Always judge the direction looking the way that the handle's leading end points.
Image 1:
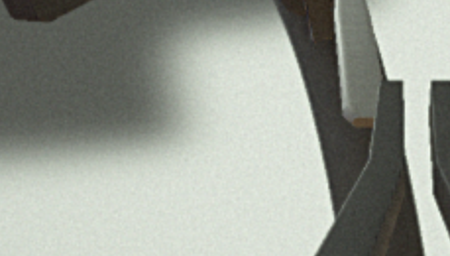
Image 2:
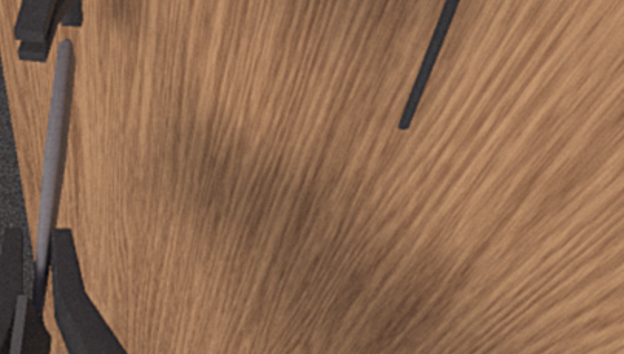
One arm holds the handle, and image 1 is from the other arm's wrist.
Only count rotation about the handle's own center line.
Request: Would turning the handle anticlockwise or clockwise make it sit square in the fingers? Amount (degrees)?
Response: Clockwise, 15°
